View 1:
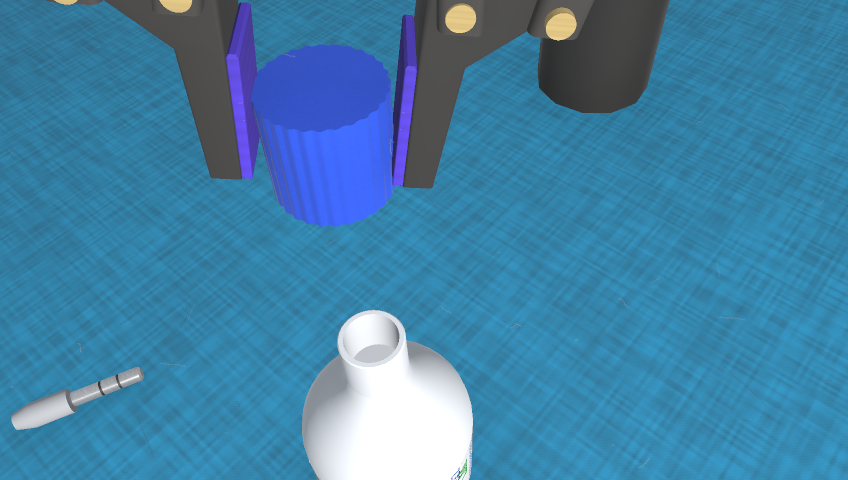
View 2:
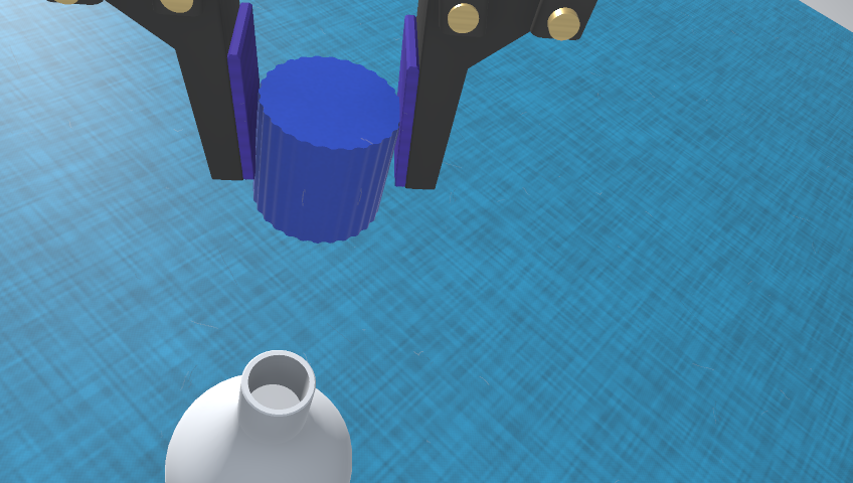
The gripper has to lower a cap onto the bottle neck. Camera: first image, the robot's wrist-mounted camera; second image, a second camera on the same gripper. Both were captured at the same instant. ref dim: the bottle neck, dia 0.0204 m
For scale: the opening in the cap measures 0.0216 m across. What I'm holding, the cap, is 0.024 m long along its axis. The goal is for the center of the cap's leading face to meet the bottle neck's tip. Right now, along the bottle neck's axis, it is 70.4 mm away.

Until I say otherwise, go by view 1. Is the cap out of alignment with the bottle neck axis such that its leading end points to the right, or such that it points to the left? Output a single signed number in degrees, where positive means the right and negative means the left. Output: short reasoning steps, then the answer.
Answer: Leading end at (335, 180)
20 mm back along its center line: (323, 104)
If it were straight, that would be at (319, 104)
The difference has a component of 3.7 px to the right
At about 5.4 px/mm, that's 3.7 / 5.4 = 0.7 mm
Its rear end leans asin(0.7 / 20) = 2° that way, so its leading end points to the left
Answer: -2

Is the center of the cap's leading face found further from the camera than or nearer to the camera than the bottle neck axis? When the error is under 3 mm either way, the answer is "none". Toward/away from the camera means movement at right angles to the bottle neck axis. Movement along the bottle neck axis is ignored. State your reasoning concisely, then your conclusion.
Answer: View 1: leading end at (335, 180), bottle neck at (371, 337)
View 2: leading end at (317, 195), bottle neck at (279, 381)
Let g be the gap along the axis, d the offset away from view 1's camera, and s the offset to the right in view 1
s ≈ -0.9 mm
In view 1 it looks 33.5 mm out along the axis: 0.53 g + 0.85 d = 33.5
In view 2 it looks 37.7 mm out along the axis: 0.48 g - 0.85 d - 0.24 s = 37.7
Solving: g = 70.3 mm, d = -4.4 mm
Answer: Nearer
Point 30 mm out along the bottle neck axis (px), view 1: (358, 277)
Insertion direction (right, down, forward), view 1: [0.05, 0.63, 0.77]
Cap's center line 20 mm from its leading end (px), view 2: (329, 119)
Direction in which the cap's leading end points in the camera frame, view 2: [-0.23, 0.63, 0.74]
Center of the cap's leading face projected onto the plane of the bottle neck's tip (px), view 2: (280, 365)
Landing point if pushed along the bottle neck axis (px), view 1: (371, 352)

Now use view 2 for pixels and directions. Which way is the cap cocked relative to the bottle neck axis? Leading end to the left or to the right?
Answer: Right

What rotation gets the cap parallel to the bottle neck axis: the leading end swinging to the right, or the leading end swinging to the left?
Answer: Left
